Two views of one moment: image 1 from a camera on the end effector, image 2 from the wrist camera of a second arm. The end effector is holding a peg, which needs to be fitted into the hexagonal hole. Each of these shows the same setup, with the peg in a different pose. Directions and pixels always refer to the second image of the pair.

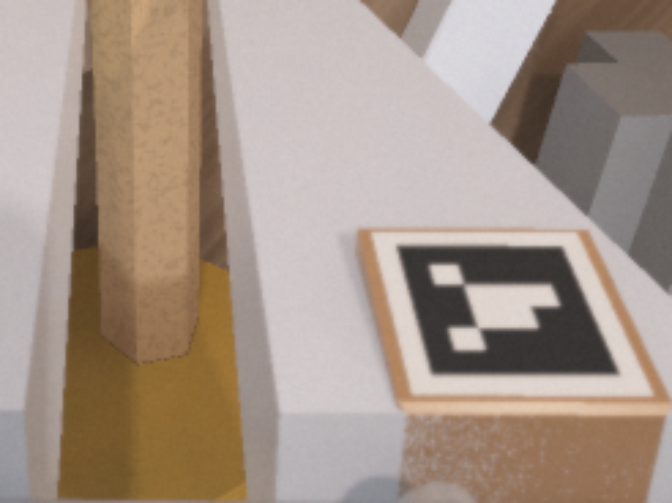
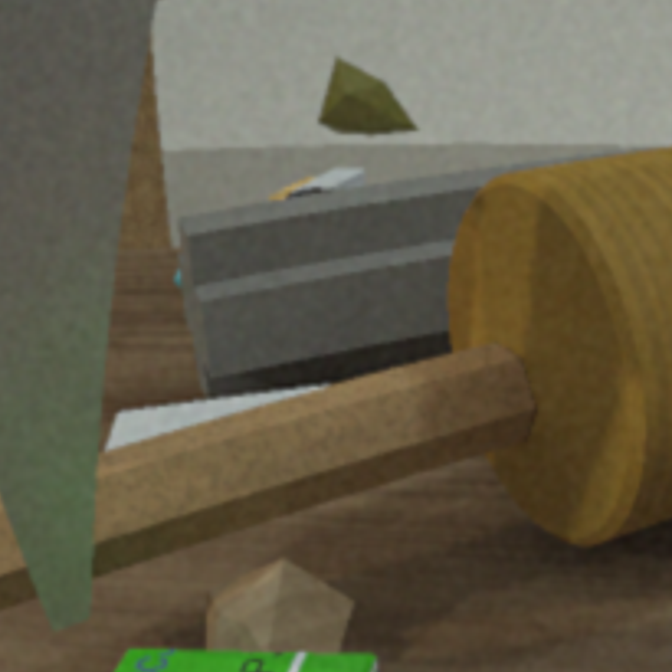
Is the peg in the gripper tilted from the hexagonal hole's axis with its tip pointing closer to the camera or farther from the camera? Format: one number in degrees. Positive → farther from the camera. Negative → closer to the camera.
0.0

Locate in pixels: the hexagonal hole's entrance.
[510, 392]

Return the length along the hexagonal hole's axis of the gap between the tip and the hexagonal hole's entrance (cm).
0.02 cm

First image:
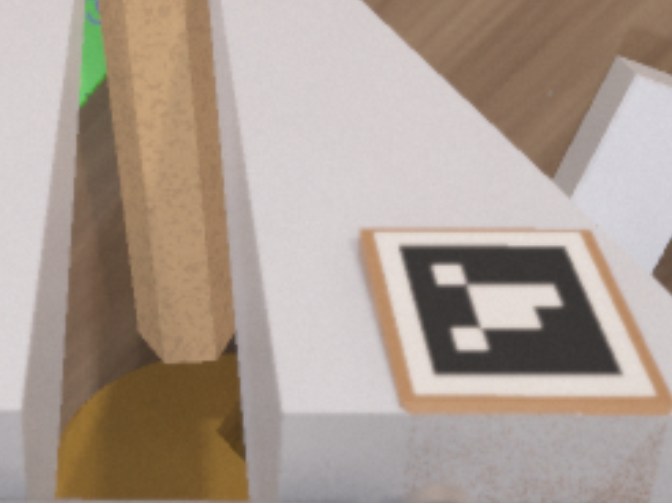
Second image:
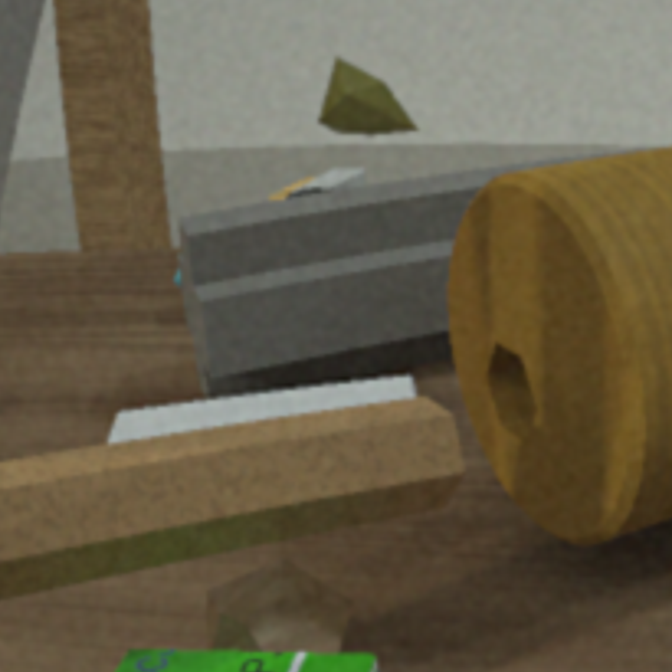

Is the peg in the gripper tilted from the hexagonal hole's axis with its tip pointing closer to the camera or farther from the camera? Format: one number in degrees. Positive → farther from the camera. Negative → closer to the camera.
8.4

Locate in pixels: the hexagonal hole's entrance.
[510, 392]

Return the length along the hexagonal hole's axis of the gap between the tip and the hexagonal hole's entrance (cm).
2.04 cm

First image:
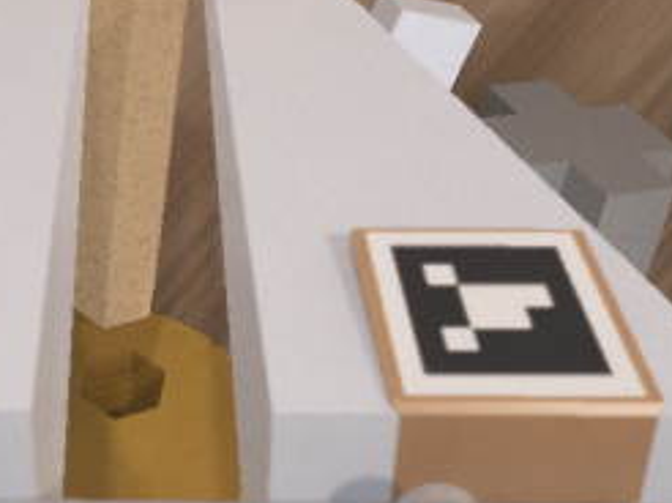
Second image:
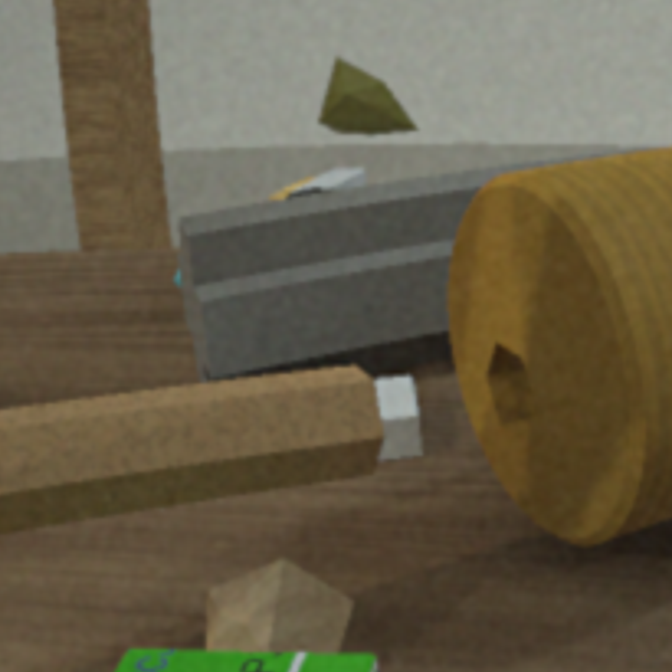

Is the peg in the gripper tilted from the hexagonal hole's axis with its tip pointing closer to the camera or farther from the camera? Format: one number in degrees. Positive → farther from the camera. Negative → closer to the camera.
1.1

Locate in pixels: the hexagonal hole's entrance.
[510, 392]

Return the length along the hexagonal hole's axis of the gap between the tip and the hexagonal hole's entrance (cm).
2.71 cm

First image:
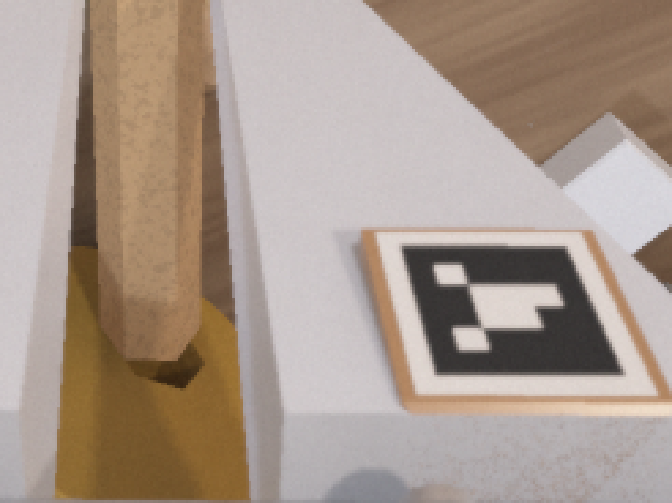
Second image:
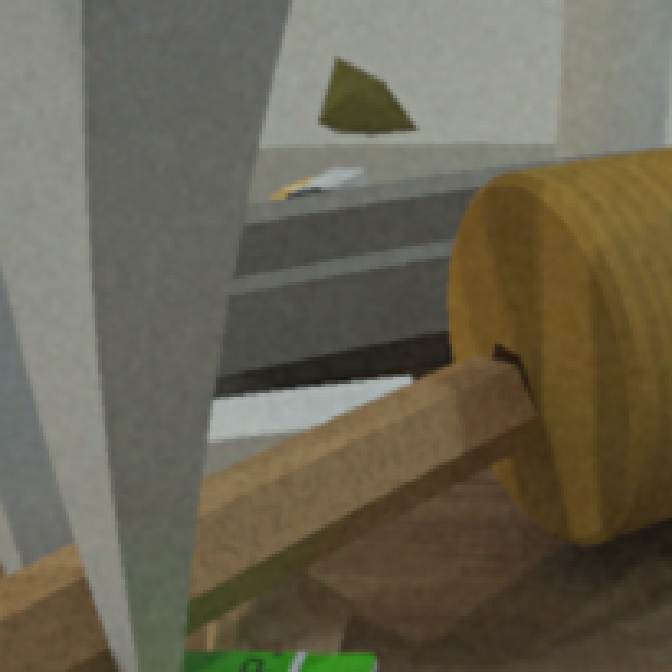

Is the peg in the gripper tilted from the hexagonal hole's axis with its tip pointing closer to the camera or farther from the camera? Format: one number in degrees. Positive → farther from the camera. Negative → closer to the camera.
20.2

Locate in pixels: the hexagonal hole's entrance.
[510, 392]

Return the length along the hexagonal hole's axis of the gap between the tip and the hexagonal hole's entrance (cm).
0.44 cm

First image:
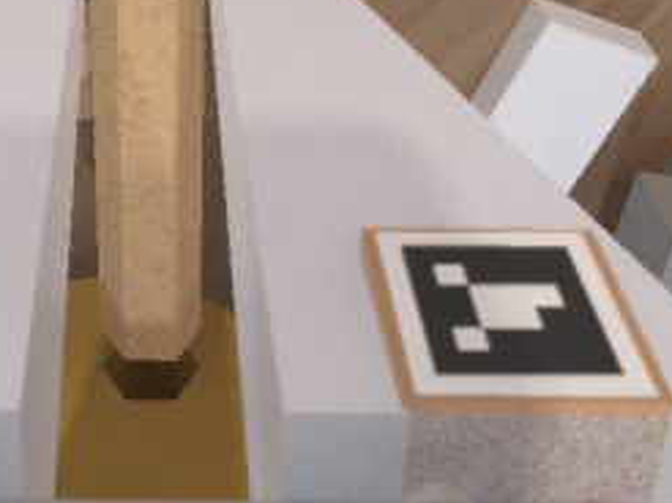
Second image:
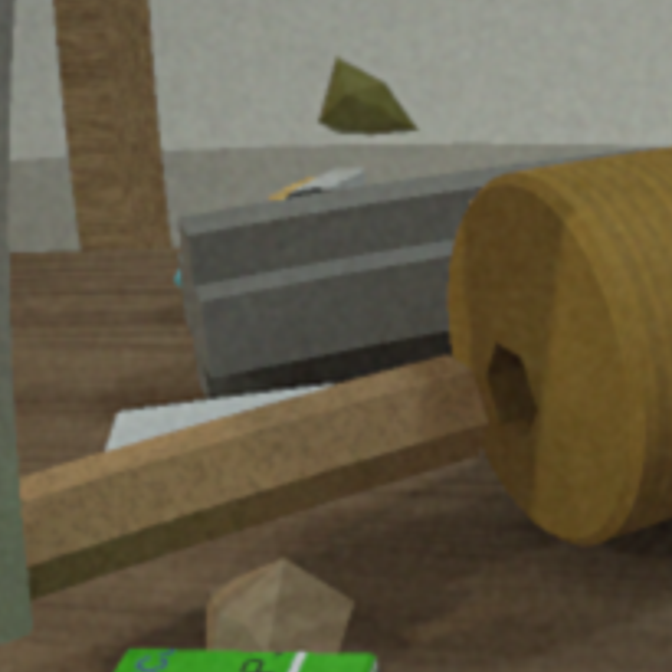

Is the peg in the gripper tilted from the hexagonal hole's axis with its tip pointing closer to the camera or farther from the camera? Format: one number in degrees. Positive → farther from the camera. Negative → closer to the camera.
0.0

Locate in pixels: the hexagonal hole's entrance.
[510, 392]

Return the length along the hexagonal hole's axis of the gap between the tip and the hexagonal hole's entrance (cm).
0.88 cm
